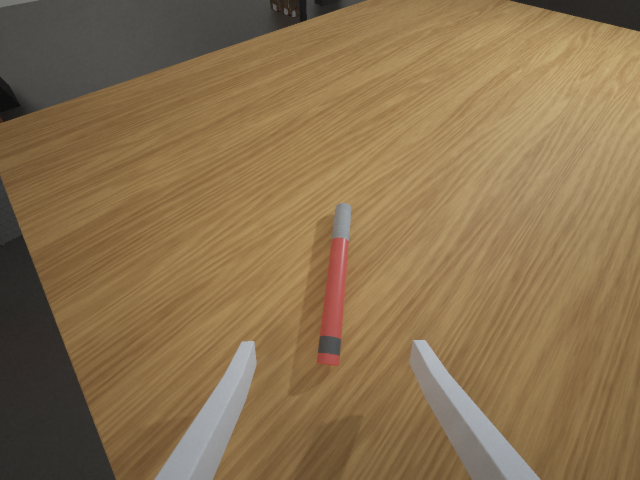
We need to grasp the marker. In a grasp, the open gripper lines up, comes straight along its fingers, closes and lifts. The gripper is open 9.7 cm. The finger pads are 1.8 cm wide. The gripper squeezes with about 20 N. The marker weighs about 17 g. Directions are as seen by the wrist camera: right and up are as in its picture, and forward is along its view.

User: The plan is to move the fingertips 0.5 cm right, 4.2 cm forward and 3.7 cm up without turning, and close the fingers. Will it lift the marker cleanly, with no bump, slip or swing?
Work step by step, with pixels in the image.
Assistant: Open fingertips: [276, 282] and [396, 281]
Their height above the table: 1.5 cm
Way in: clear.
The fingers overlap it by 1.3 cm from their tips.
Width at the pads: 1.5 cm
Once gripped, the pads press on it about 10° from head-on.
Weight: about 17 g
Center of mass: [337, 271]
The pads can hold that.
Answer: Yes.

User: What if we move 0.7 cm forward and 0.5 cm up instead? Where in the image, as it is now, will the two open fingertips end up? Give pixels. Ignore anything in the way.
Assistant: [258, 340] and [406, 339]
